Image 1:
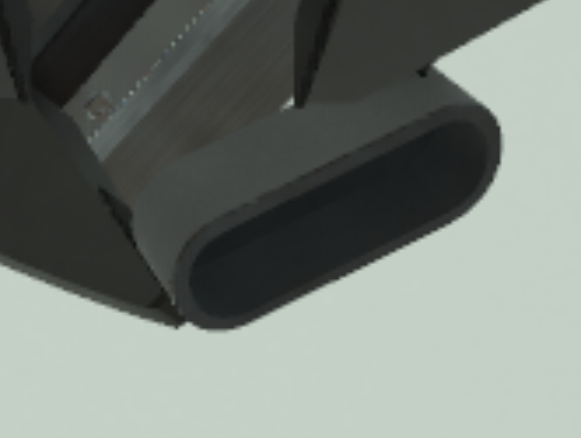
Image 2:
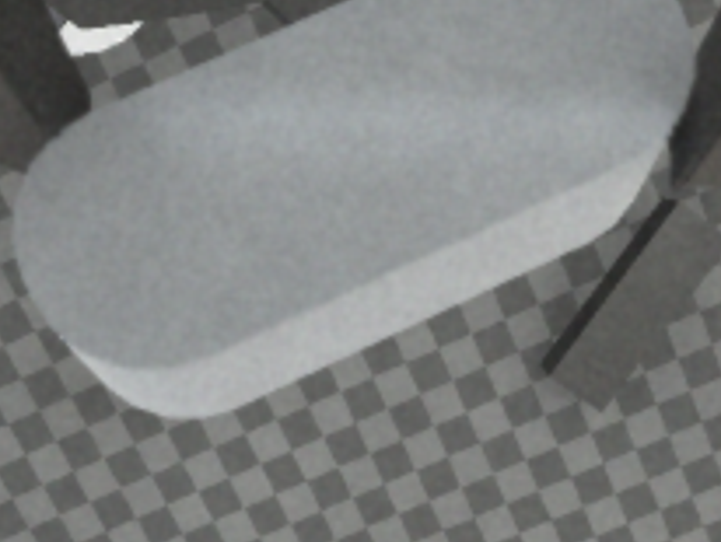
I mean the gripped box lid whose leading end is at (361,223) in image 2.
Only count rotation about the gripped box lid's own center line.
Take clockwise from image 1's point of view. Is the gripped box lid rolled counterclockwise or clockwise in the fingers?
Clockwise
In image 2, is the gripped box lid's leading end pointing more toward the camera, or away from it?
Away
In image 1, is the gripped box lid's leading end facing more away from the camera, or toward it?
Toward
